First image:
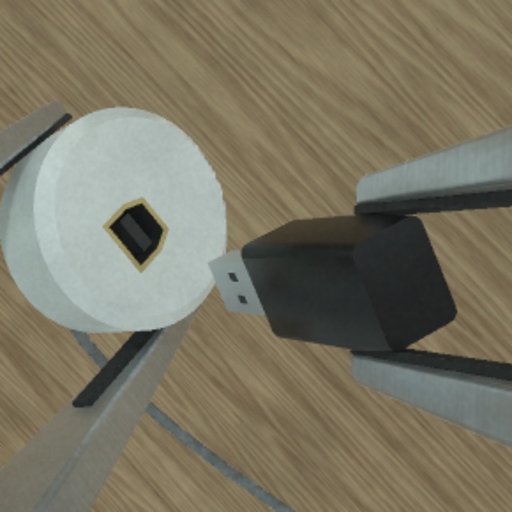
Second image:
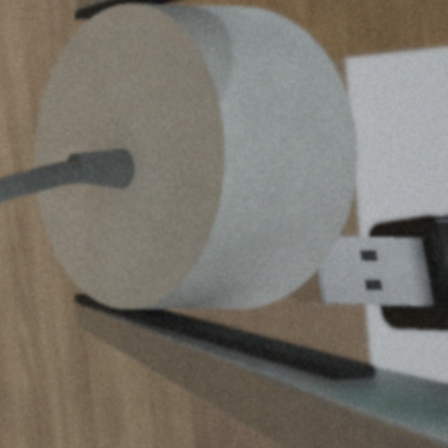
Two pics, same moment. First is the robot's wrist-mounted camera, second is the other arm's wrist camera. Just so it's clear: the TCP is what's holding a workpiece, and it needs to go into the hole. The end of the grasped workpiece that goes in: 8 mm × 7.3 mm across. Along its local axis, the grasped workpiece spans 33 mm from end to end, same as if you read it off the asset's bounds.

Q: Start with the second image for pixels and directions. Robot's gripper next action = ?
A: Swing the workpiece's rear end 11° further from the camera, pivoting on its leading end. Twist it 17° anticlockwise, as seen from its rear end. Shift the workpiece 1.24 cm toward the top of the picture and 0.43 cm nearer to the camera. Then guide it straight in.
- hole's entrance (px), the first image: (138, 231)
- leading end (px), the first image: (236, 276)
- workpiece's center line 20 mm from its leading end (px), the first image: (325, 280)
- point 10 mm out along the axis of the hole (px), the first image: (177, 221)
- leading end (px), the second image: (299, 270)
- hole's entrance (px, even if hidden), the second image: (247, 170)
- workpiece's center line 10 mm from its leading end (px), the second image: (386, 272)
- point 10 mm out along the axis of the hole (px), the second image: (325, 171)
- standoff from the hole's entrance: 0.98 cm
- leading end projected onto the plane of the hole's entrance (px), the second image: (226, 270)
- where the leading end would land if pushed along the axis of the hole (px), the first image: (195, 282)
